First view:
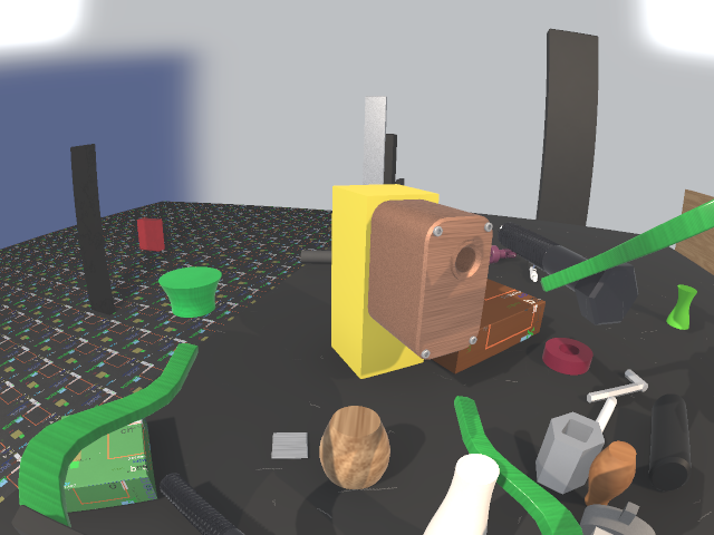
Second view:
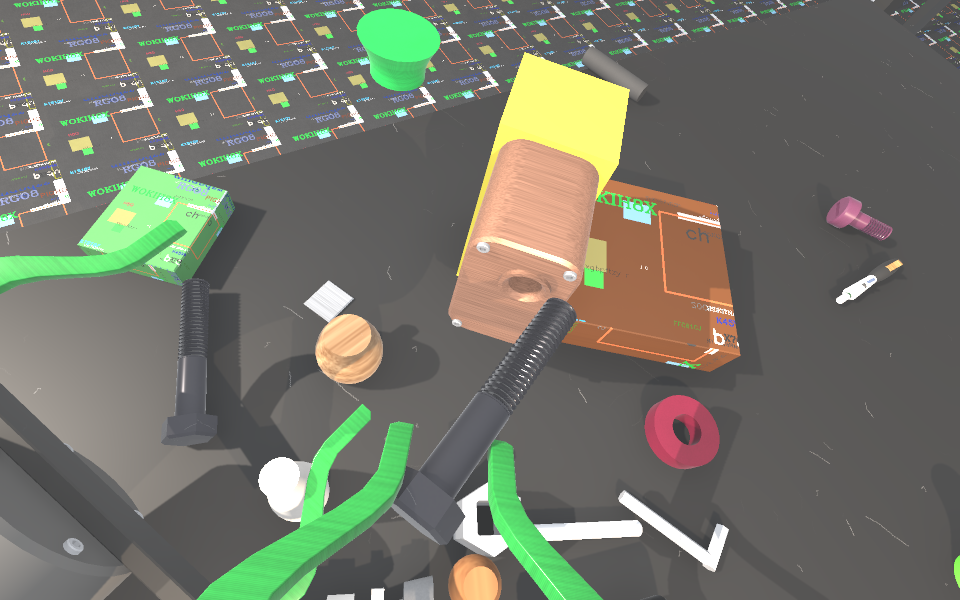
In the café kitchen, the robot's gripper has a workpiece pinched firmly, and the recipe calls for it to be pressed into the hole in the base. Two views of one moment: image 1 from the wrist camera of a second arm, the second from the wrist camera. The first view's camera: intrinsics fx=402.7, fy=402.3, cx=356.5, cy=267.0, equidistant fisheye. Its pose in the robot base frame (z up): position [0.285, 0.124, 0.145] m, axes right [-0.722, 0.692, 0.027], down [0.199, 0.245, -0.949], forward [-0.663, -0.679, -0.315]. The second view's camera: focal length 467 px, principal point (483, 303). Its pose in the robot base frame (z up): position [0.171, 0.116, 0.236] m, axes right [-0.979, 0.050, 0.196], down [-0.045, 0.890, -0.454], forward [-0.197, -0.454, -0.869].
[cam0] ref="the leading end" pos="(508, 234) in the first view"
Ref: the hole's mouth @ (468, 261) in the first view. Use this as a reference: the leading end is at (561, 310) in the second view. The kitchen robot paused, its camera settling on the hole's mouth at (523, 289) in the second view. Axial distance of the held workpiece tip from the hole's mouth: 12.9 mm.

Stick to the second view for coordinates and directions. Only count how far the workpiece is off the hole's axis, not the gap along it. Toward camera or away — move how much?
13 mm away from the camera.

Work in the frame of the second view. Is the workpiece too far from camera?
No

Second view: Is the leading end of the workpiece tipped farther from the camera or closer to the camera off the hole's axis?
Farther

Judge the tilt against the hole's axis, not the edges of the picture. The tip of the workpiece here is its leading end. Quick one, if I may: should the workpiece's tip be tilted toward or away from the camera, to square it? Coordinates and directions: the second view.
Toward

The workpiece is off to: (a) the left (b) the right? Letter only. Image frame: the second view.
b

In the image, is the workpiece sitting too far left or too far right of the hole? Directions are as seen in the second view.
Right

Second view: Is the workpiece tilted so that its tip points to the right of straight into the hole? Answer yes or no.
yes

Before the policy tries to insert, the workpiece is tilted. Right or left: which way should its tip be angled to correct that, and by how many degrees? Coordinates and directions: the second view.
Left, 20 degrees
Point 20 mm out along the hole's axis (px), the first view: (498, 273)
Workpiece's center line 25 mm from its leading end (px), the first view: (534, 248)
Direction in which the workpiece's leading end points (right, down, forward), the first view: [-0.10, -0.31, 0.95]
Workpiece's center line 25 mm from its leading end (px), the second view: (521, 365)
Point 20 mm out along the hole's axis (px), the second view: (512, 336)
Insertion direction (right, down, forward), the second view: [0.24, -0.84, 0.49]
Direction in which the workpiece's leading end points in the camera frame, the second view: [0.57, -0.67, 0.48]
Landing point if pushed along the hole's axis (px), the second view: (567, 278)
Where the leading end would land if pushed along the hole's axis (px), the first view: (489, 227)
